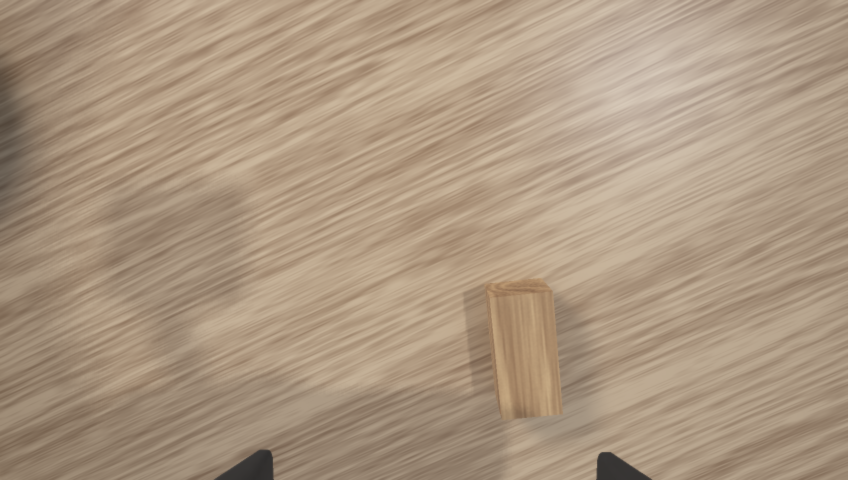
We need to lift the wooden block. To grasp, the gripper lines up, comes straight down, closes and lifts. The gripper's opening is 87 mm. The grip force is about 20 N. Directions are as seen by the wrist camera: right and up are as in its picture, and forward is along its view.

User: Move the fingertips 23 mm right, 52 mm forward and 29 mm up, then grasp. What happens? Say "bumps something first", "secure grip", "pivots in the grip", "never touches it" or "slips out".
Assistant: secure grip

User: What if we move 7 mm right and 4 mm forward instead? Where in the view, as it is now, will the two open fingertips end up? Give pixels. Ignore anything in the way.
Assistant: [303, 471] and [617, 473]

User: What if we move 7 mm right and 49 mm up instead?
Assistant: [301, 297] and [624, 298]

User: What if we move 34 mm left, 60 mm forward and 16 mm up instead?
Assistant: [226, 368] and [457, 369]
